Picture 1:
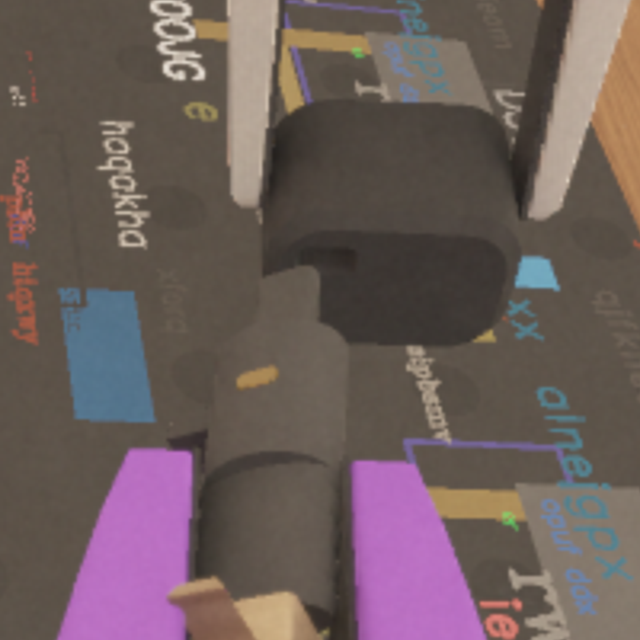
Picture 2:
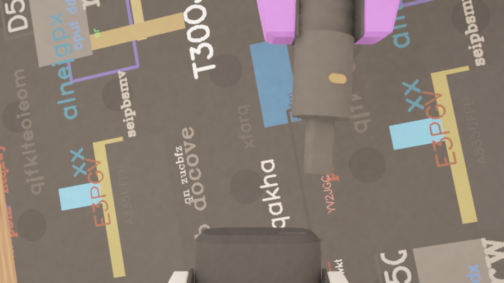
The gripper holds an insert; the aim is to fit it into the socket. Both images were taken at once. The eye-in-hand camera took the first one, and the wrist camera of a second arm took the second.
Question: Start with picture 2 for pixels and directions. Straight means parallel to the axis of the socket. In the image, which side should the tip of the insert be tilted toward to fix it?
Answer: Right
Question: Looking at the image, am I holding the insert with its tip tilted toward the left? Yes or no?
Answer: Yes
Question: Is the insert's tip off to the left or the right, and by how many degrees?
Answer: The left, 3°
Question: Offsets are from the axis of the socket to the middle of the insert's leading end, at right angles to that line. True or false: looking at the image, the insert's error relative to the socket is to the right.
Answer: True
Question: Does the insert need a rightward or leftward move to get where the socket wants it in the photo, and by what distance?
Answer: Leftward, 6.1 mm
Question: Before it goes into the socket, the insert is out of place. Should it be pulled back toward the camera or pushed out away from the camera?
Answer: Pushed out
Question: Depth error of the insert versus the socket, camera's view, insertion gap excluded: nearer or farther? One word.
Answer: nearer
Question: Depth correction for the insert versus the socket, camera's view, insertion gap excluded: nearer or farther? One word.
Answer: farther
